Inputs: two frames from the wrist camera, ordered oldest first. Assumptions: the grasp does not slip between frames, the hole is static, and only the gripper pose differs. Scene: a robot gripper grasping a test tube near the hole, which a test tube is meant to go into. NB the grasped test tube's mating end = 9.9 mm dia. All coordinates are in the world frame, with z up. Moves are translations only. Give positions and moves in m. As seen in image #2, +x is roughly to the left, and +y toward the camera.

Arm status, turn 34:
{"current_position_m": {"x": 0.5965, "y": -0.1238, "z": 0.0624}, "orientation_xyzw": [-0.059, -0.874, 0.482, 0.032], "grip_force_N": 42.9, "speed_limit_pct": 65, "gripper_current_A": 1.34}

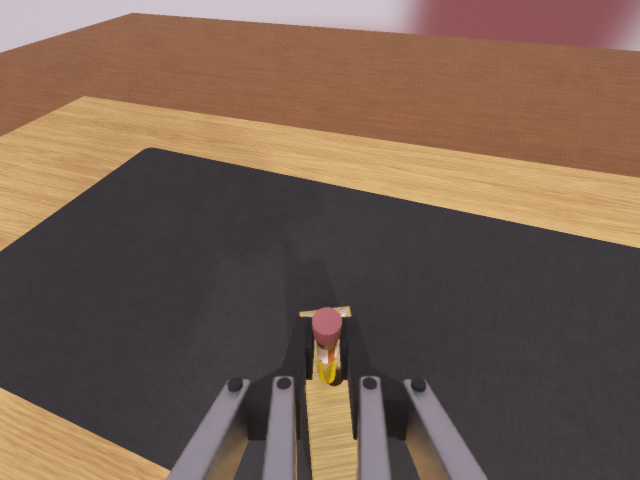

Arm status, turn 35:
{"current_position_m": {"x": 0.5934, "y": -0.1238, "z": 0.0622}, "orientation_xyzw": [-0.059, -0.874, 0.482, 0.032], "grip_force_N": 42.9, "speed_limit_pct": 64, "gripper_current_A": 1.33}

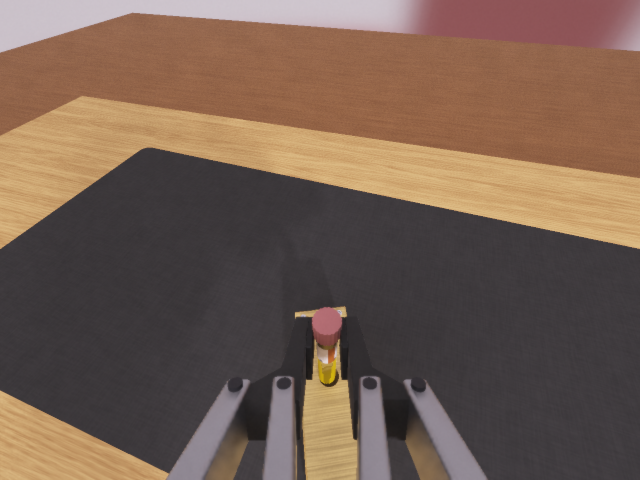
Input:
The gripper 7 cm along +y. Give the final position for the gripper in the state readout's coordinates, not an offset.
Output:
{"x": 0.5934, "y": -0.0538, "z": 0.0622}

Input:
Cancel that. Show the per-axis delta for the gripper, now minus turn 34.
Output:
{"x": -0.0031, "y": 0.0000, "z": -0.0002}

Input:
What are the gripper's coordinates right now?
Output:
{"x": 0.5934, "y": -0.1238, "z": 0.0622}
